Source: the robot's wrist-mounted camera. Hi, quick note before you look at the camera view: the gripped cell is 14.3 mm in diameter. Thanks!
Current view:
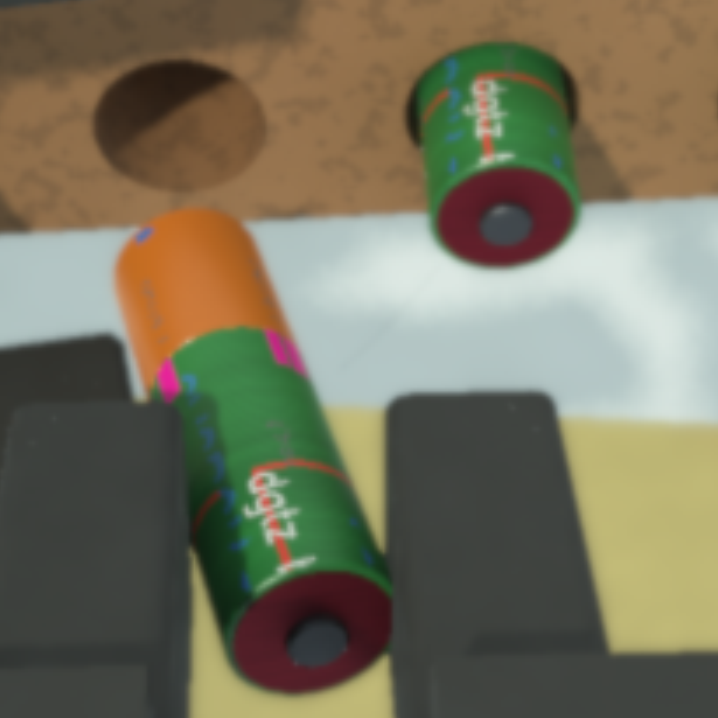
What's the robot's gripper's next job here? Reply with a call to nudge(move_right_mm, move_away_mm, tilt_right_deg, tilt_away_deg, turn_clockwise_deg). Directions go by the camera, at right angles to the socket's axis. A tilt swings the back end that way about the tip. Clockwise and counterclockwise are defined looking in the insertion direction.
nudge(-0.9, -2.8, -12, 11, 0)
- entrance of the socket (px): x=179, y=128
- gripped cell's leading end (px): x=186, y=270
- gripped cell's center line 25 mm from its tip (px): x=244, y=433
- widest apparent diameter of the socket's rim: 174 px
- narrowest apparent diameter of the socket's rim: 132 px
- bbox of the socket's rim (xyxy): [92, 59, 266, 192]
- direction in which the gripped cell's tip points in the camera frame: [-0.23, -0.64, 0.74]
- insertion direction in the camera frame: [-0.01, -0.78, 0.63]
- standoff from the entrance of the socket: 17.0 mm
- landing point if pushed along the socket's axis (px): x=188, y=149
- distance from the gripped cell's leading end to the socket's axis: 2.9 mm
